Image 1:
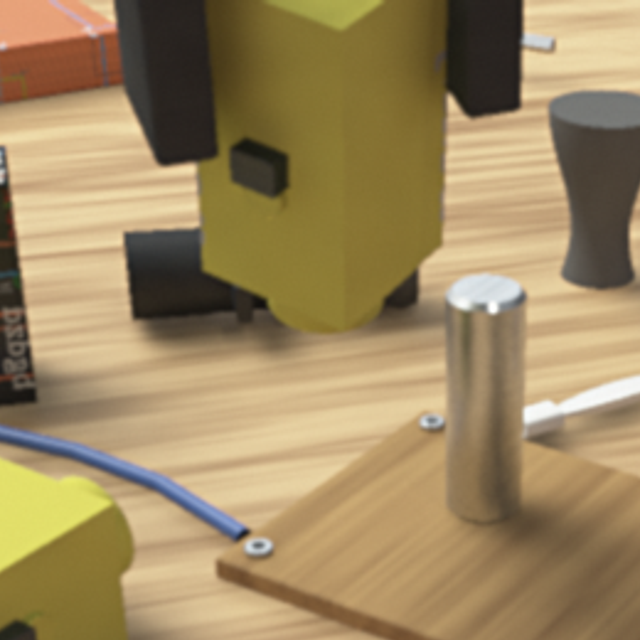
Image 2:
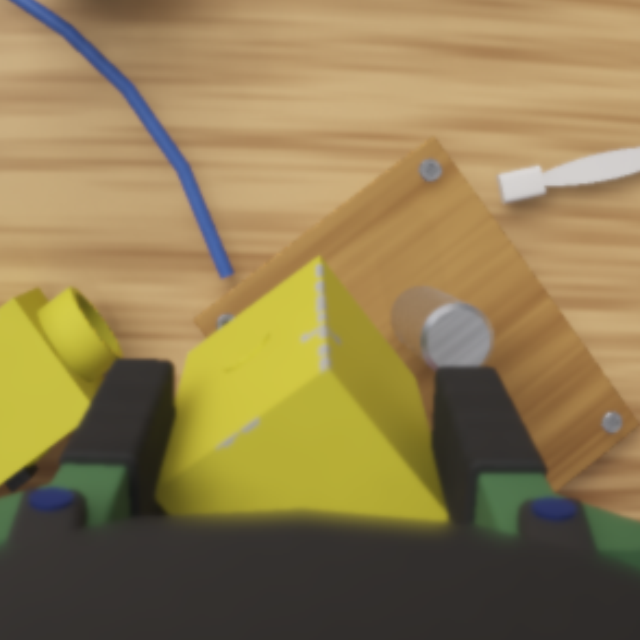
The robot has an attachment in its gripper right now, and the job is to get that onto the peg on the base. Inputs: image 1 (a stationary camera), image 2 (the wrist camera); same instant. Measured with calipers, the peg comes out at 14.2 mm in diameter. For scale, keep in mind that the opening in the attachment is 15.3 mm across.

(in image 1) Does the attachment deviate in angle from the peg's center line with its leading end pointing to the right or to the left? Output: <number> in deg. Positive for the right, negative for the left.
-1
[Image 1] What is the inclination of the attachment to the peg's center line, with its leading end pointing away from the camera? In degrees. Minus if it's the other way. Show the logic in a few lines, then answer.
If it were straight, the attachment would be seen about 66° from end-on
It's seen about 53° from end-on
Its tail end leans 66 - 53 = 13° nearer to the camera, so its leading end points further from the camera
Final answer: 13
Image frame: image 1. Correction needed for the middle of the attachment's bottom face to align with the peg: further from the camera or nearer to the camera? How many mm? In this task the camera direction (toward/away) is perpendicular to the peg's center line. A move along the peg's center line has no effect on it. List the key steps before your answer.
Image 1: leading end at (325, 300), peg at (486, 288)
Image 2: leading end at (302, 348), peg at (458, 341)
Let g be the gap along the axis, d the offset away from image 1's camera, and s the offset to the right in image 1
s ≈ -27.3 mm
In image 1 it looks -2.5 mm out along the axis: 0.91 g + 0.41 d + 0.02 s = -2.5
In image 2 it looks 16.4 mm across the axis (down is positive): -0.97 d - 0.24 s = 16.4
Solving: g = 2.4 mm, d = -10.2 mm
Final answer: Further, 10.2 mm
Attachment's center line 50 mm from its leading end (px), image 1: (320, 26)
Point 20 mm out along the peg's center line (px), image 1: (488, 178)
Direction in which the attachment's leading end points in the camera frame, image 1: [-0.07, 0.70, 0.71]
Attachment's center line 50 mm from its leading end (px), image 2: (303, 474)
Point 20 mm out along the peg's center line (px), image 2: (482, 356)
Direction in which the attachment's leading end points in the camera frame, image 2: [-0.09, -0.33, 0.94]
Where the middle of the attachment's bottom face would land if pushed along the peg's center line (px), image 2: (301, 346)
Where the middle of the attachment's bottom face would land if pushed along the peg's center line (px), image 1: (326, 313)
